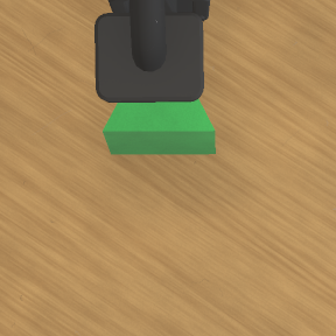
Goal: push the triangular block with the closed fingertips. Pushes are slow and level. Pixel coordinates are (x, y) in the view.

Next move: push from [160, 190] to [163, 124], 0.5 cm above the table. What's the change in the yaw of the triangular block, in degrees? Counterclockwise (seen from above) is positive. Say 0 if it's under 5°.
0
